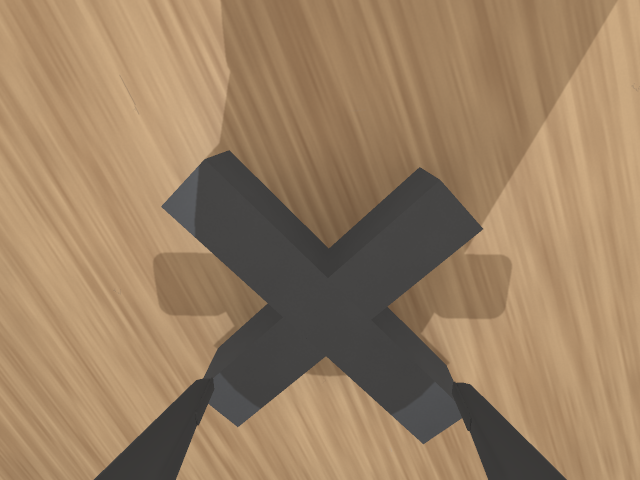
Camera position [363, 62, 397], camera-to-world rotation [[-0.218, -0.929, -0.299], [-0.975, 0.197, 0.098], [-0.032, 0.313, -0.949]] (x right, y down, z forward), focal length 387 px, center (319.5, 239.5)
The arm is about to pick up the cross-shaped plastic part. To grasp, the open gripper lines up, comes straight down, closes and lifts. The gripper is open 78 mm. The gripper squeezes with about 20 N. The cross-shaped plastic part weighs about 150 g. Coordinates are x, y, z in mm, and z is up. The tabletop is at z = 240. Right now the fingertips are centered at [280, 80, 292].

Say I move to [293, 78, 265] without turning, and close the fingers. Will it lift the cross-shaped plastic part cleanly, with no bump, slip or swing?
Yes.

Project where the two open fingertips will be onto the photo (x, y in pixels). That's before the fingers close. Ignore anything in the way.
[227, 309] and [430, 311]

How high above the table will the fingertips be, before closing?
25 mm

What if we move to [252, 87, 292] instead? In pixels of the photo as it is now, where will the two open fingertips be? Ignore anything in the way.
[217, 451] and [439, 456]

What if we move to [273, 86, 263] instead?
[224, 354] and [416, 356]
